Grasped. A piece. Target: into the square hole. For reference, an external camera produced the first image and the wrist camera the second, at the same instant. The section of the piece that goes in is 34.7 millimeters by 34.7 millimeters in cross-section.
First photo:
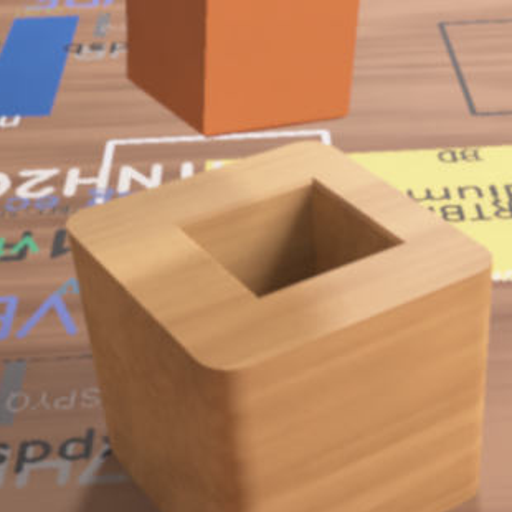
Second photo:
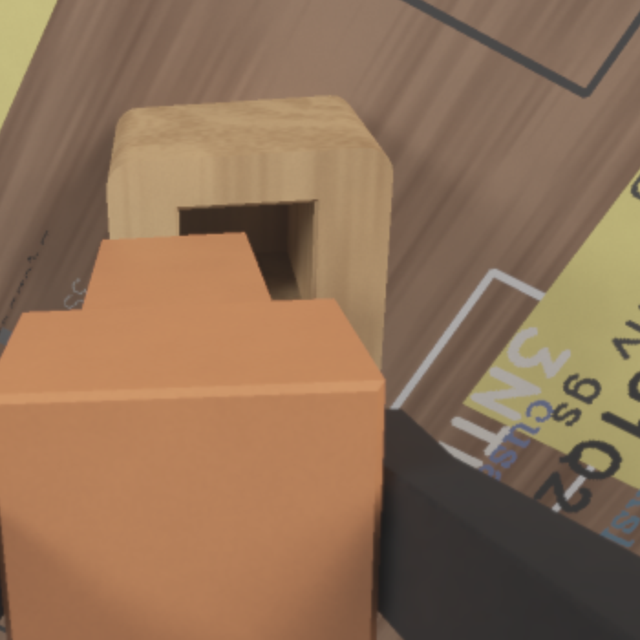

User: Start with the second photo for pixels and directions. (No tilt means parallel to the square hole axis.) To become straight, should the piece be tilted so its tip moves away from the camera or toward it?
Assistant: It should be tilted so its tip moves toward the camera.
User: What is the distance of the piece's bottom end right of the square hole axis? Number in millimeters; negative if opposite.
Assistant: -19
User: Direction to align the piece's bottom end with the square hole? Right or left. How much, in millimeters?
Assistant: 19 mm right
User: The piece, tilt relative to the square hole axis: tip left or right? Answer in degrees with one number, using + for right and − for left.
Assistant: -1
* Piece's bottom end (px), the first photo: (236, 101)
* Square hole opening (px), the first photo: (287, 233)
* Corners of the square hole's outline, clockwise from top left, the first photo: (177, 224), (311, 179), (400, 242), (258, 295)
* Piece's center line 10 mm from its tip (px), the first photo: (238, 55)
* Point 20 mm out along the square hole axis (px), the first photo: (281, 148)
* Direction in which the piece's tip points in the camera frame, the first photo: [-0.11, 0.82, 0.56]
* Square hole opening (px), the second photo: (246, 270)
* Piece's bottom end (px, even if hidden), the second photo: (175, 304)
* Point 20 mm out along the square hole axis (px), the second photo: (252, 298)
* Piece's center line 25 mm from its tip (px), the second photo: (176, 330)
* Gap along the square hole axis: 23 mm
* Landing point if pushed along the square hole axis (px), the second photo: (174, 271)
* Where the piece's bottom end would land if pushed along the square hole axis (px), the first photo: (245, 197)
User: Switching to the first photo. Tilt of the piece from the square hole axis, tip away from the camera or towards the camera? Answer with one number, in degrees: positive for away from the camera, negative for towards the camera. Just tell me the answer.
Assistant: -4
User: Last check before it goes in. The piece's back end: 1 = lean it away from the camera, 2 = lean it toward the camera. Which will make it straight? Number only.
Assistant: 2
